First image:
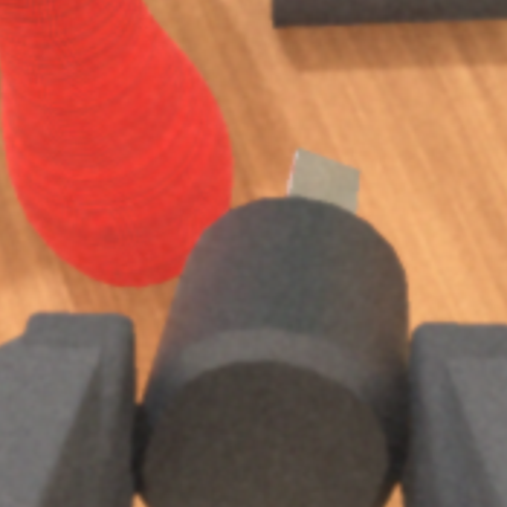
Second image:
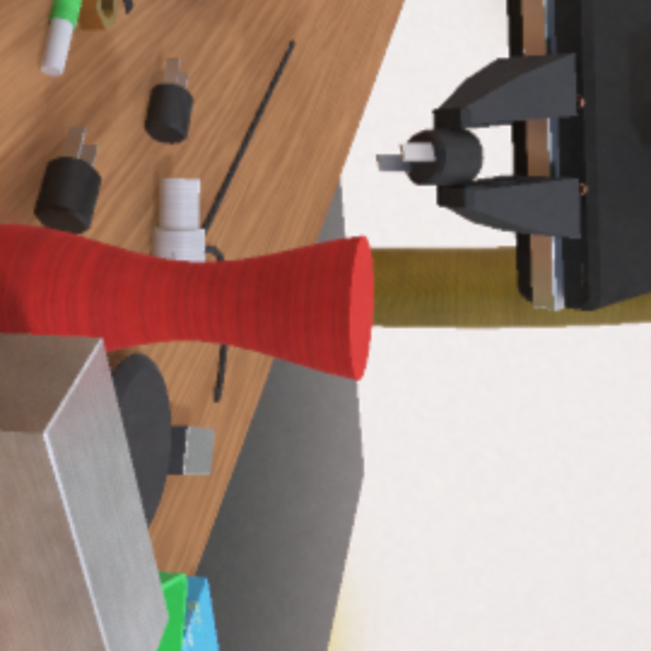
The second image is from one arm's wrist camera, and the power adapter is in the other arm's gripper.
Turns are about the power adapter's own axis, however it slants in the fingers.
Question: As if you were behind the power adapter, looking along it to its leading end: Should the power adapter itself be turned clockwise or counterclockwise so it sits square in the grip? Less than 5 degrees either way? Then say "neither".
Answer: Counterclockwise
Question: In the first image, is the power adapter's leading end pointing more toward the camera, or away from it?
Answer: Away
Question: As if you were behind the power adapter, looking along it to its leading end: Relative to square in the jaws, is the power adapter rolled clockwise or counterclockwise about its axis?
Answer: Clockwise
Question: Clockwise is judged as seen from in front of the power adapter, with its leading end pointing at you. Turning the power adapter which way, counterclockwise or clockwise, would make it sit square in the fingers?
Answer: Clockwise
